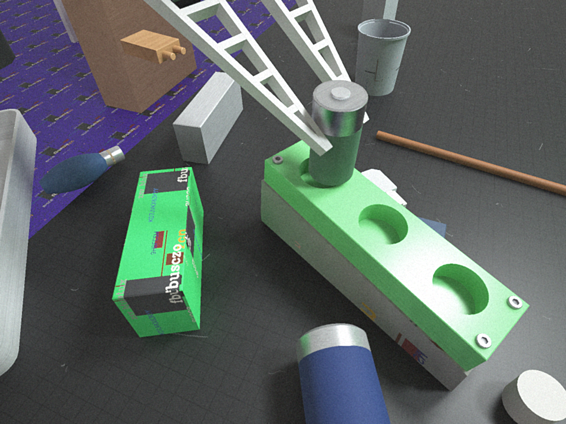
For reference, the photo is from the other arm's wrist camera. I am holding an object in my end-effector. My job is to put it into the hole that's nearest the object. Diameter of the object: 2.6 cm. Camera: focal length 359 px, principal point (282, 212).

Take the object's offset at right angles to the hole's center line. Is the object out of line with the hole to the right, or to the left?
right
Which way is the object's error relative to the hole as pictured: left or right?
Right
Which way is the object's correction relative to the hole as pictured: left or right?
Left
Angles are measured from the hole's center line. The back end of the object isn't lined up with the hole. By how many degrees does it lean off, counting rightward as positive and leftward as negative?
-4°
